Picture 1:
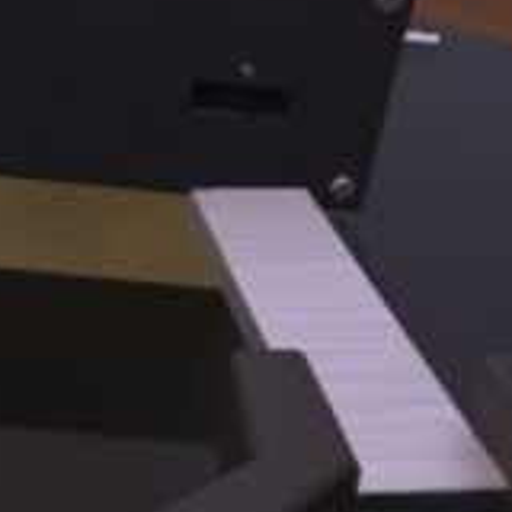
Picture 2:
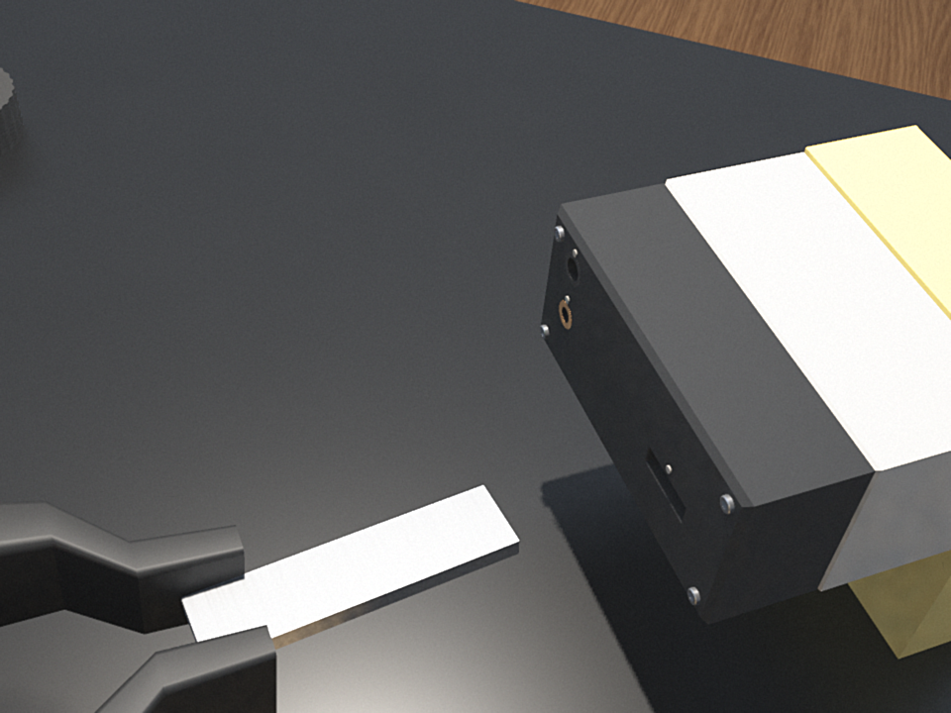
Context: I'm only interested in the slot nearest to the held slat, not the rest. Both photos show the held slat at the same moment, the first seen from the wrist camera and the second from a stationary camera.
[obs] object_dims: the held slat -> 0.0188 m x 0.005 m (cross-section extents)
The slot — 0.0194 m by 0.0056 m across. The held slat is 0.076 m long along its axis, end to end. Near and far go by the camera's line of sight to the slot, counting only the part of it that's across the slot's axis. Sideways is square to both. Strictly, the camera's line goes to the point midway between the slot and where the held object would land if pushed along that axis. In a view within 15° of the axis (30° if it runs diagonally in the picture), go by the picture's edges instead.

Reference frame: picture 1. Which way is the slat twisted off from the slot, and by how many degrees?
Counterclockwise, 4.6°

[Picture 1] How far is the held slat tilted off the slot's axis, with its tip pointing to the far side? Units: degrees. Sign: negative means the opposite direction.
-4.1

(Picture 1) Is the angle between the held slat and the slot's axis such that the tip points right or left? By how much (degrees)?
left, 3.4°

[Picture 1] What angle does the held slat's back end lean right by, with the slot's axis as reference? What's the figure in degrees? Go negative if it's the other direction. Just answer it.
3.4

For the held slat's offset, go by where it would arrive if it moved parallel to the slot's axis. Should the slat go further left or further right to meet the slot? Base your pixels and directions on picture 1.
right

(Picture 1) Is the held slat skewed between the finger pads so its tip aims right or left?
left
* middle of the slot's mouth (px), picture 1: (242, 100)
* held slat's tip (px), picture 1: (246, 202)
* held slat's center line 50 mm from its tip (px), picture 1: (345, 375)
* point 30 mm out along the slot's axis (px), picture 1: (271, 159)
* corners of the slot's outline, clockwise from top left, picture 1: (194, 80), (295, 91), (289, 119), (189, 108)
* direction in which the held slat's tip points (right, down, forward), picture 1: [-0.08, -0.48, 0.88]
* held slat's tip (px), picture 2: (501, 518)
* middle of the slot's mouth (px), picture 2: (664, 484)
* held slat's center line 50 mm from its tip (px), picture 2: (304, 594)
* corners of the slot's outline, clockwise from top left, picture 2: (649, 447), (685, 508), (681, 521), (645, 461)
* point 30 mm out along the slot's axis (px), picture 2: (552, 515)
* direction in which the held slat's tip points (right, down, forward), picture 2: [0.90, -0.30, 0.32]
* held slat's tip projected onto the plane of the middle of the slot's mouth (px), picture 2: (652, 476)
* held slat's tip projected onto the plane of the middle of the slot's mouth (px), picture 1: (210, 116)

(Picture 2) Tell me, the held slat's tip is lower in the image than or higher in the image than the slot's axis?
higher

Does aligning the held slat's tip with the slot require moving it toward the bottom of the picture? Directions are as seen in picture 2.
yes
